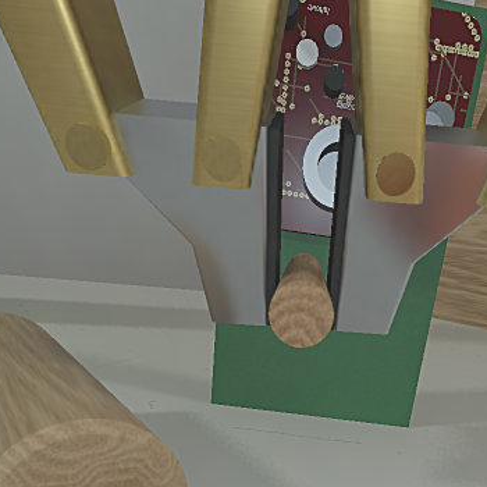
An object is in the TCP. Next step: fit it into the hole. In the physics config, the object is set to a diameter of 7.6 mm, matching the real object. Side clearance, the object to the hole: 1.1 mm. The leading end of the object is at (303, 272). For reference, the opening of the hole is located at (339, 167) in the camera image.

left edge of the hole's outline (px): (317, 167)
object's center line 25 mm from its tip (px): (303, 284)
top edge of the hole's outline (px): (340, 141)
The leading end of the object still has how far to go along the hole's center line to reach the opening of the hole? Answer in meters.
Unclear from nearly end-on: roughly 0.000 to 0.014 m. A side view would help.
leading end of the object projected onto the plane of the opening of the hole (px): (303, 270)
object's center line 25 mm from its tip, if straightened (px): (304, 275)
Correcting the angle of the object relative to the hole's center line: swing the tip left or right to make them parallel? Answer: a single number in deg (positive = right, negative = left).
-1
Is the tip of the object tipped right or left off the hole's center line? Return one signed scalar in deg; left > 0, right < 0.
-1
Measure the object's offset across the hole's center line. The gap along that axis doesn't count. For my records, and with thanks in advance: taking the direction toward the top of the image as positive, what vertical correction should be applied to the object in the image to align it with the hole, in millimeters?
+21 mm
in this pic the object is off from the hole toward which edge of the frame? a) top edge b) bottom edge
b
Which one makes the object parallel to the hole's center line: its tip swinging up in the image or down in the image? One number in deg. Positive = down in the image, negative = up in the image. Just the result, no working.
+3
